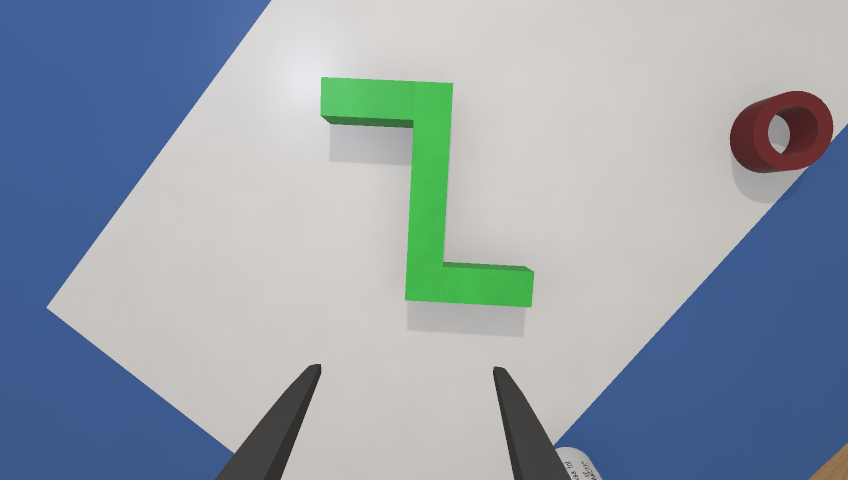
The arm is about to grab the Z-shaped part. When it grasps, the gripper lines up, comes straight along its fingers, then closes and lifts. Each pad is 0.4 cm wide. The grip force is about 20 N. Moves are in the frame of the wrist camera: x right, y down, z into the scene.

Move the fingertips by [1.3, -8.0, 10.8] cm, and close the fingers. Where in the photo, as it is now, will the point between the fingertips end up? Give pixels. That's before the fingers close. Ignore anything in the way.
[433, 200]

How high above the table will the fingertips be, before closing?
0.9 cm

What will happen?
It's held firmly, and lifts cleanly.
